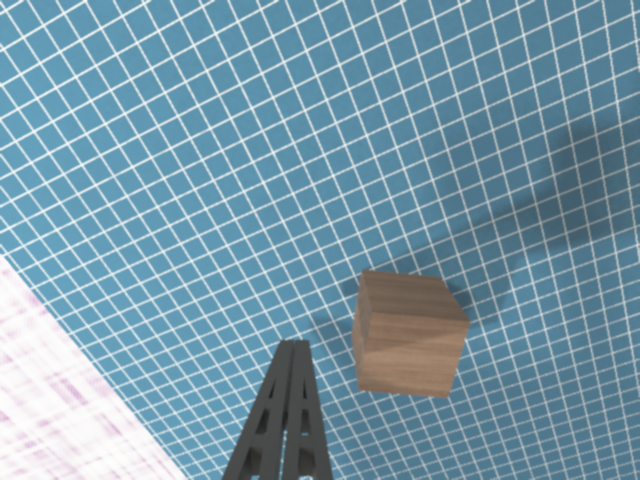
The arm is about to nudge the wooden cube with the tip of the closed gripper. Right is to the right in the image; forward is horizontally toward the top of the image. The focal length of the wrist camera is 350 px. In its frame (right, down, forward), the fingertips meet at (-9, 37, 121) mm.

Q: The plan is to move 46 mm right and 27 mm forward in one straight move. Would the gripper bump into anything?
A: Yes.

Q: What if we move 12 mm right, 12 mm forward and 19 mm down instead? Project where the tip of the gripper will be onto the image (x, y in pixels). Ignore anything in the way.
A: (328, 290)

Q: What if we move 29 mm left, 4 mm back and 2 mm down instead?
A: (214, 354)
